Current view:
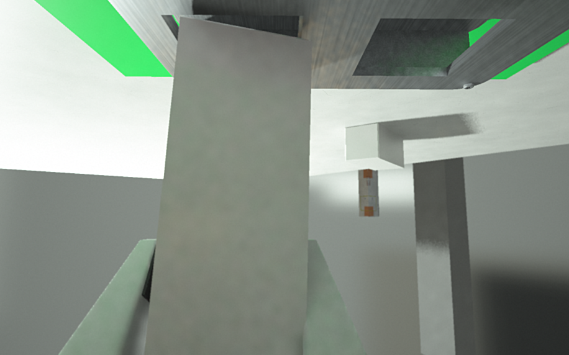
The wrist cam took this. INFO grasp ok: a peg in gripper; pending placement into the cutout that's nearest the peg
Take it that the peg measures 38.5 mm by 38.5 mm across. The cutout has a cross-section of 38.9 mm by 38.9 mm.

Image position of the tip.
(241, 59)
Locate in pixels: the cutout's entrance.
(241, 51)
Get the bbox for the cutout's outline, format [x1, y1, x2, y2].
[165, 16, 299, 75]
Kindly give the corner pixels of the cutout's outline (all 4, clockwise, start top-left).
(165, 16), (299, 17), (295, 75), (200, 74)
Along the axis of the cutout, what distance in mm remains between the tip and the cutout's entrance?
3.0 mm
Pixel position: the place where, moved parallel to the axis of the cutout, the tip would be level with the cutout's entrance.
(241, 51)
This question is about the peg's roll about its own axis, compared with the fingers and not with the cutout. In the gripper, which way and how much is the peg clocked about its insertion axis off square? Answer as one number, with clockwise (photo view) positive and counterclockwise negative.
15°
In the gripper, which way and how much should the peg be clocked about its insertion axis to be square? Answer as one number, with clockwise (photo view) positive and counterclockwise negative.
-15°
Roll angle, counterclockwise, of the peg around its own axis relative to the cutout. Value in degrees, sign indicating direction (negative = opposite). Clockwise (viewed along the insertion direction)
-15
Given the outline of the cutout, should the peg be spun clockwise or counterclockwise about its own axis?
Counterclockwise
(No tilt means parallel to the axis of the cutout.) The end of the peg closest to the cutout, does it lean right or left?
It leans right.
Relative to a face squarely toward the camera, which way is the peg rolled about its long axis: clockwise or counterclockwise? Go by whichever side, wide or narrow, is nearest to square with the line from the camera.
Clockwise
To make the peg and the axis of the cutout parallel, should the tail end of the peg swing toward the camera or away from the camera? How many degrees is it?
3° away
